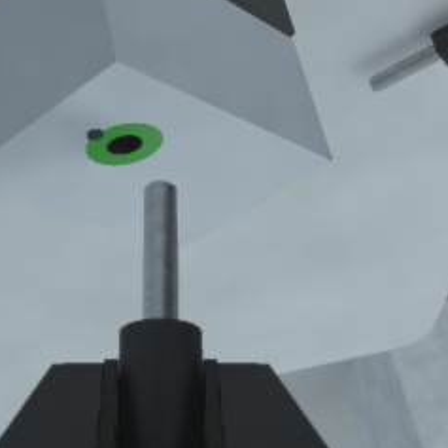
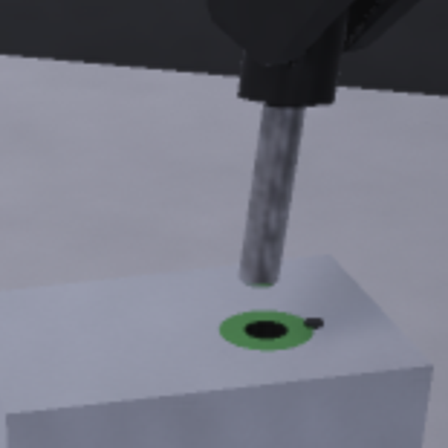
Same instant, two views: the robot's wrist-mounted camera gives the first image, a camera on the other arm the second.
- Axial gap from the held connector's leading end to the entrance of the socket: 6.4 mm
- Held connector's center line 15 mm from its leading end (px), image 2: (280, 131)
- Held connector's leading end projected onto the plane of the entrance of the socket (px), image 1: (150, 139)
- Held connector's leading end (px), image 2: (257, 284)
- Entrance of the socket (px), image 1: (124, 144)

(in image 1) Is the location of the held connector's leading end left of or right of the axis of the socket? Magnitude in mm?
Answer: Right, 3.2 mm

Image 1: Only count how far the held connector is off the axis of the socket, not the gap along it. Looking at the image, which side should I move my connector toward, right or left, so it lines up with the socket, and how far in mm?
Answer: Left, 3.2 mm
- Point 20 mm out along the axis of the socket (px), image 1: (155, 298)
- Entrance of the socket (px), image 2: (265, 330)
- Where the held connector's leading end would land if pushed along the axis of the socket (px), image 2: (253, 342)
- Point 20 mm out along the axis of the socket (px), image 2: (279, 142)
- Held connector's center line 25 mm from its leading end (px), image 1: (160, 398)
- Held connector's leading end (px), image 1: (160, 185)
